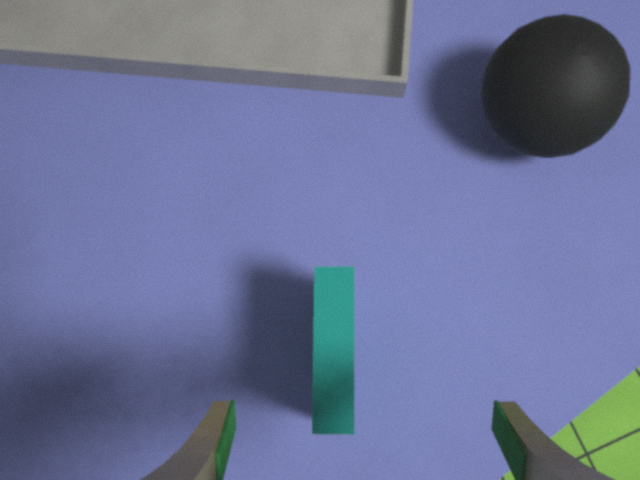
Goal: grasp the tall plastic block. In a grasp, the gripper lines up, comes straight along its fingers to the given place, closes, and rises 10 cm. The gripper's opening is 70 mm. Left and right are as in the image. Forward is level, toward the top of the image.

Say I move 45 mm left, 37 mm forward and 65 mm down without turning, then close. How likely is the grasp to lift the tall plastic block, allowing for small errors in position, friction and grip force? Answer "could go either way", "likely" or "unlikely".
unlikely

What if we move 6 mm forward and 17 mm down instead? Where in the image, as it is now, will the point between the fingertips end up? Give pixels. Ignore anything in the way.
(359, 388)

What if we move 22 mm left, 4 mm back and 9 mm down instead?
(285, 426)

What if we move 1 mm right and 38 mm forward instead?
(362, 276)

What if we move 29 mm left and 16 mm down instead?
(262, 410)

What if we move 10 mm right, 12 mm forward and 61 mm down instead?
(378, 371)

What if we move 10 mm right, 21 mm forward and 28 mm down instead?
(387, 343)

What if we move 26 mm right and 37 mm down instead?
(433, 406)
